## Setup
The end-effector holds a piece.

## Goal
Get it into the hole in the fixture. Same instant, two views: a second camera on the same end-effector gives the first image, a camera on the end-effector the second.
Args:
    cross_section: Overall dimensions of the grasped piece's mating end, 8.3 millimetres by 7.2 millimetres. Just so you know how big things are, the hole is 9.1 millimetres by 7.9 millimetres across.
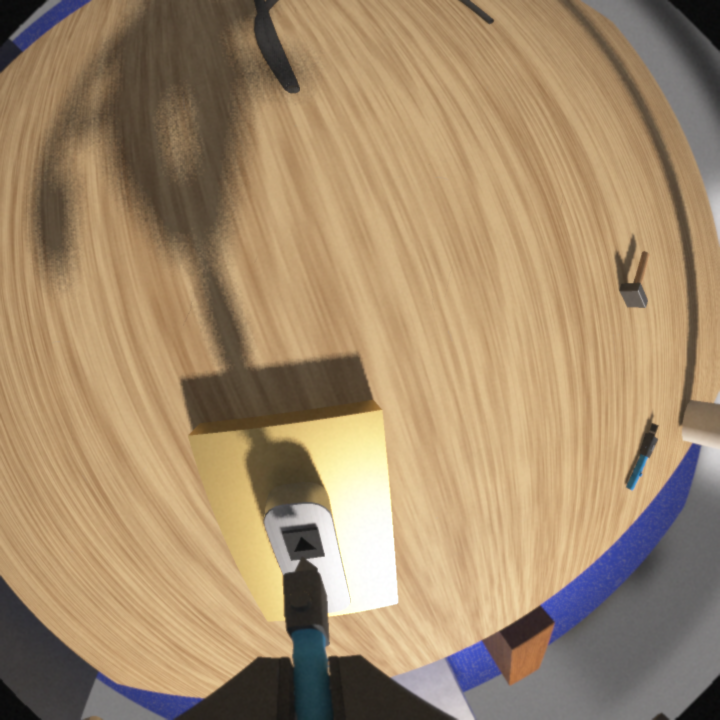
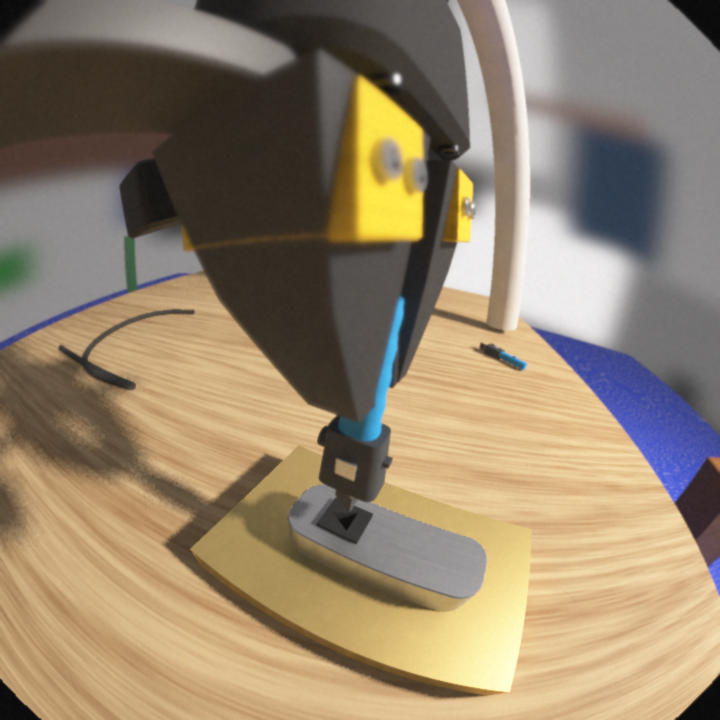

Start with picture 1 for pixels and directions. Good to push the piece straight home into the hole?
Yes. It's lined up and straight, so push it straight in.
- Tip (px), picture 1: (304, 564)
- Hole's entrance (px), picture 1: (304, 546)
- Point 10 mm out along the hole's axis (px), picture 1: (304, 564)
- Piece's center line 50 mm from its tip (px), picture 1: (313, 695)
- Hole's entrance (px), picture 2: (345, 518)
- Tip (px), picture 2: (348, 501)
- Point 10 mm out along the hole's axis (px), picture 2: (348, 501)
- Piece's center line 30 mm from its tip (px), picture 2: (359, 431)
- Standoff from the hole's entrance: 10.0 mm
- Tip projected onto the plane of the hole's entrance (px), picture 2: (345, 518)
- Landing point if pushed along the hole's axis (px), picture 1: (304, 545)
